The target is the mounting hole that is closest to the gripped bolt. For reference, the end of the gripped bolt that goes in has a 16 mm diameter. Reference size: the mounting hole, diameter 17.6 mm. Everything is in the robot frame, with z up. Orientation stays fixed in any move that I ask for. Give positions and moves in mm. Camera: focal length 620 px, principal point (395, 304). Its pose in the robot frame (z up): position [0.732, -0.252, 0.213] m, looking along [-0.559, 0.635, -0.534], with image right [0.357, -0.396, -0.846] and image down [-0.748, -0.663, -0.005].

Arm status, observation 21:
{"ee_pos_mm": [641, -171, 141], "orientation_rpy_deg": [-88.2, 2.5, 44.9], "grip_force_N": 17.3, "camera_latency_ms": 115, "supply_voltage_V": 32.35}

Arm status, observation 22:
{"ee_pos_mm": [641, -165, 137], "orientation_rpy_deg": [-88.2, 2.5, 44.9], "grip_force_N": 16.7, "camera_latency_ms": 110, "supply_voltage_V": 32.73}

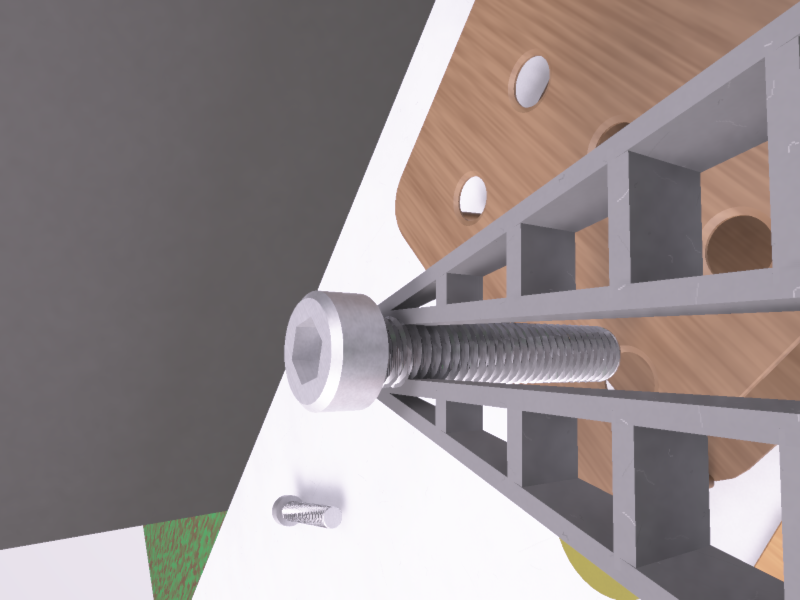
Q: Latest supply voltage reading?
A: 32.73 V
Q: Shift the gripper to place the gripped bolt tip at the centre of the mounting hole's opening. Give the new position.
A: [635, -171, 125]
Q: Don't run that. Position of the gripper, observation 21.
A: [641, -171, 141]
